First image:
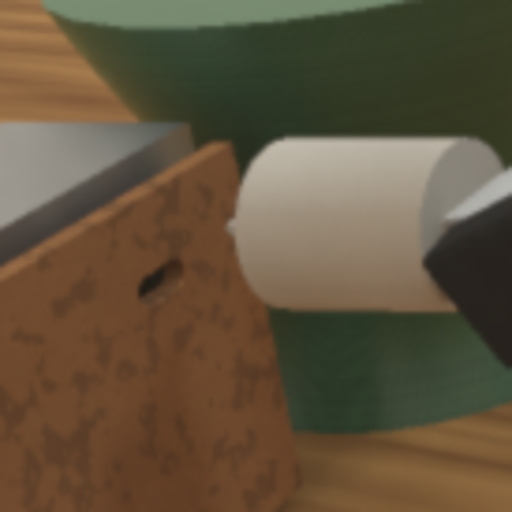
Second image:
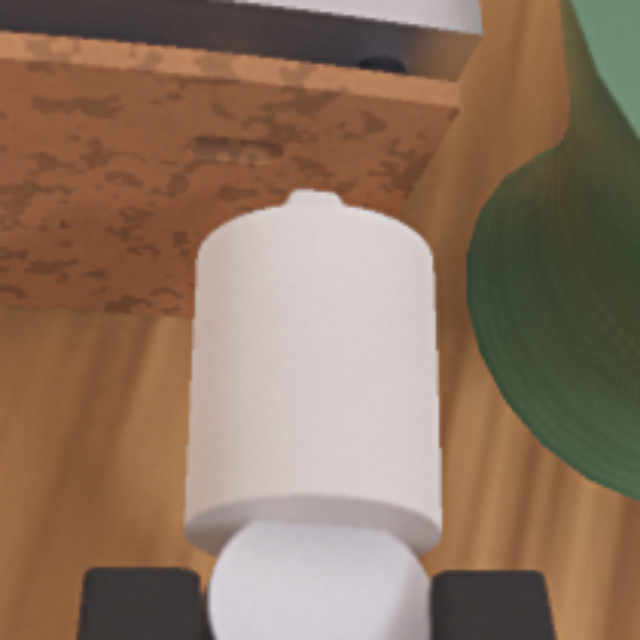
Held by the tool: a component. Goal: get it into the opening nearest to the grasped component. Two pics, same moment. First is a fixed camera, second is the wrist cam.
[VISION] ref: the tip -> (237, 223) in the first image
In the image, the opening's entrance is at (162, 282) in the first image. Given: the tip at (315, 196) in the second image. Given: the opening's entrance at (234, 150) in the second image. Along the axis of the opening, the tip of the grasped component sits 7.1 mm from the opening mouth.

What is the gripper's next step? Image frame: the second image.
Roll the component 2.2° clockwise, as seen from its rear end. Shift the component 7.1 mm to the left and 3.5 mm further from the camera. Then guide it straight in.

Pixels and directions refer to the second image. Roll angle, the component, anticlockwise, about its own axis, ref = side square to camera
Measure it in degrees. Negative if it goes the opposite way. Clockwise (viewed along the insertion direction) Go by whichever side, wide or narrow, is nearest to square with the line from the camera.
-11.5
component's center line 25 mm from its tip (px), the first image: (424, 224)
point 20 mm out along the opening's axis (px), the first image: (314, 284)
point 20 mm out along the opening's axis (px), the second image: (234, 349)
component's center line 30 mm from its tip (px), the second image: (312, 529)
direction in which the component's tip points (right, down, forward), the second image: [0.04, -0.93, 0.38]
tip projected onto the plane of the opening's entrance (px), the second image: (312, 127)
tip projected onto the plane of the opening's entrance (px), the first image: (184, 223)
